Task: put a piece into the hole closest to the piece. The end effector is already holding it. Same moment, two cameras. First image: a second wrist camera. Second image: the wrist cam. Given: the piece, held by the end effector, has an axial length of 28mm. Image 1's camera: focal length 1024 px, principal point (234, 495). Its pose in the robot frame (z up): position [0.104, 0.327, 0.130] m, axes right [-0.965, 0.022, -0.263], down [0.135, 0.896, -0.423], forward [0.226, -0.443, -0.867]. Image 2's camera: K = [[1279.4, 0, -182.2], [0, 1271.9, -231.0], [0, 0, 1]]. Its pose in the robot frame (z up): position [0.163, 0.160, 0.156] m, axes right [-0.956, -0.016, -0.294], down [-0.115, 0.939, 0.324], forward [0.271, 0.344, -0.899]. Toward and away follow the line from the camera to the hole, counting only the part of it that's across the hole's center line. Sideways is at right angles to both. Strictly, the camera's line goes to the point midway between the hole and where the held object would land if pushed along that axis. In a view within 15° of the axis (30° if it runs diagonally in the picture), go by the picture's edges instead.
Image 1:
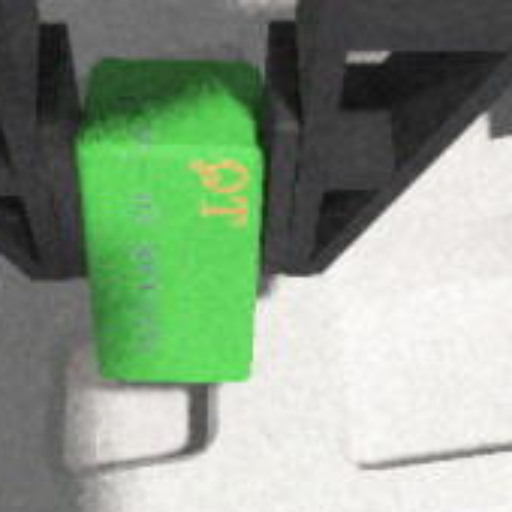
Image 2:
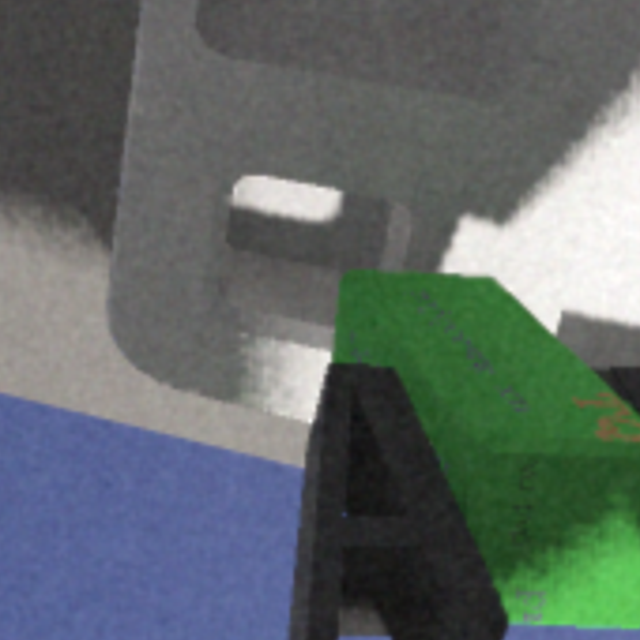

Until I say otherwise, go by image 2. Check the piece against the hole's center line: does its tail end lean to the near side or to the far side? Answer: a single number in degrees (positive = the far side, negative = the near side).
-10
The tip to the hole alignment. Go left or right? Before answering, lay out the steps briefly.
Tip at (409, 343), hole at (312, 266)
Gap along the axis ≈ 8.9 mm
Pushed straight in, it lands at (399, 284)
Its miss has a component of 84.9 px right
Scale that way ≈ 9.79 px/mm
Offset = 84.9 / 9.79 = 8.7 mm
=> left
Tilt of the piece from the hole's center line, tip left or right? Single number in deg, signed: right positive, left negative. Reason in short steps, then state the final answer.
Tip at (409, 343)
20 mm back along its center line: (515, 472)
If it were straight, that would be at (436, 507)
The difference has a component of 84.7 px right
At about 12.64 px/mm, that's 84.7 / 12.64 = 6.7 mm
Its tail end leans asin(6.7 / 20) = 20° that way, so its tip points left
=> -20
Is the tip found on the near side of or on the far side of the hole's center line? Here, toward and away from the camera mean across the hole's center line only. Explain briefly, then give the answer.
Image 2: tip at (409, 343), hole at (312, 266)
Image 1: tip at (177, 335), hole at (130, 389)
Let g be the gap along the axis, d the offset away from image 2's camera, and s the offset to the right in image 2
s ≈ 8.7 mm
In image 2 it looks 7.0 mm out along the axis: 0.63 g + 0.78 d - 0.03 s = 7.0
In image 1 it looks 2.0 mm out along the axis: 0.61 g - 0.76 d - 0.22 s = 2.0
Solving: g = 9.0 mm, d = 2.1 mm
=> far side
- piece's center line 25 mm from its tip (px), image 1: (173, 132)
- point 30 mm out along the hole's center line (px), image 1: (21, 229)
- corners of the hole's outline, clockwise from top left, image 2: (236, 180), (418, 216), (388, 351), (215, 313)
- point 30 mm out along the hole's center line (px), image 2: (330, 491)
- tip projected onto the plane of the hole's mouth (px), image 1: (200, 377)
